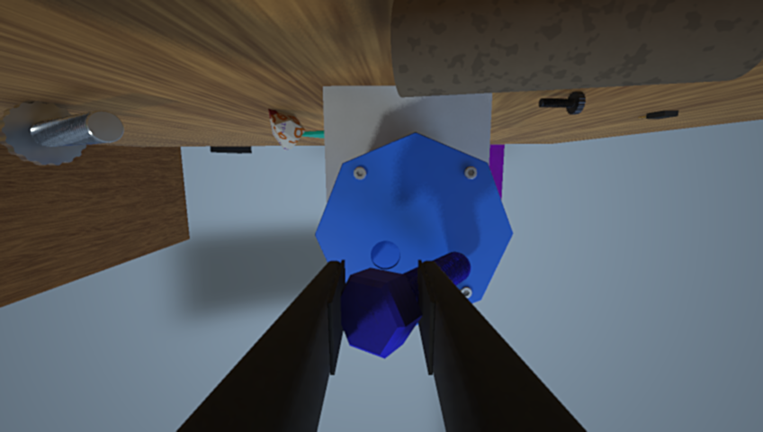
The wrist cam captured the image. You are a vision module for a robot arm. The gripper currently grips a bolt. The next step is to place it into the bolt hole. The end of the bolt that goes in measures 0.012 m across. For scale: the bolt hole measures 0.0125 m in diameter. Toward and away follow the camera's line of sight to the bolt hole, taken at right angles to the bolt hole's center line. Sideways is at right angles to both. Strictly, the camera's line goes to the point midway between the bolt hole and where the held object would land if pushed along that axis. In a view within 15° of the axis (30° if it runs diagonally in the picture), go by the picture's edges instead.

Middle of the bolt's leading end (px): [456, 266]
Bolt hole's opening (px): [385, 255]
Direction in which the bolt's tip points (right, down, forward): [0.56, -0.08, 0.83]
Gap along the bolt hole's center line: 9.9 mm
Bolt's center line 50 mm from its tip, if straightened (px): [504, 330]
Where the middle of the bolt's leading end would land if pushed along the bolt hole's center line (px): [451, 259]
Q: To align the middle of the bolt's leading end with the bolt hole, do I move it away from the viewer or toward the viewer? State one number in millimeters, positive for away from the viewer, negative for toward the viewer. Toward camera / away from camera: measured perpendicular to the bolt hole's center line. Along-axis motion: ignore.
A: -12.3
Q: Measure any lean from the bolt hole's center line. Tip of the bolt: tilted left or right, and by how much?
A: Right by 30°
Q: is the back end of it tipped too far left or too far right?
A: left
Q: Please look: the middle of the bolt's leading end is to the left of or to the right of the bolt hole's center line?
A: Right
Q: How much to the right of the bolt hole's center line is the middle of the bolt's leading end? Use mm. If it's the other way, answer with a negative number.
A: 24.9
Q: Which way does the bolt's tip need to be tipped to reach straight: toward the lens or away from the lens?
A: Toward the lens, by 18°.
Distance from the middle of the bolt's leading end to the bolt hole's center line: 27.7 mm
